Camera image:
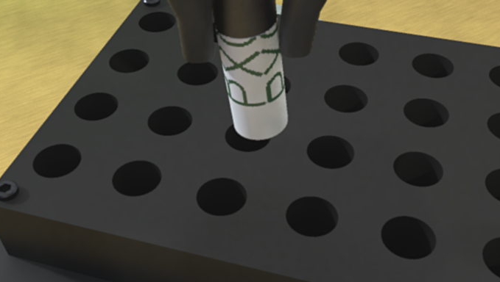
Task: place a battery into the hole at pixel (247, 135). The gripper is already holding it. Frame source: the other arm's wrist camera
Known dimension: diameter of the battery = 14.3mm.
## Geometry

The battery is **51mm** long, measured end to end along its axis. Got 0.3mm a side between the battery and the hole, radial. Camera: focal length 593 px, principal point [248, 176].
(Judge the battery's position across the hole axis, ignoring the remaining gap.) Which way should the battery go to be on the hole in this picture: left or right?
left
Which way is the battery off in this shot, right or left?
It's off to the right.
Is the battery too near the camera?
Yes
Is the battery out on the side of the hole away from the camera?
No
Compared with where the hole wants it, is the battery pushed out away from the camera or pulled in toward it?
Pulled in
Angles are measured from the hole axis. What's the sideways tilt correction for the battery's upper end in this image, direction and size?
Right, 6°
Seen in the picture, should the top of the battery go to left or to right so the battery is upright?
right
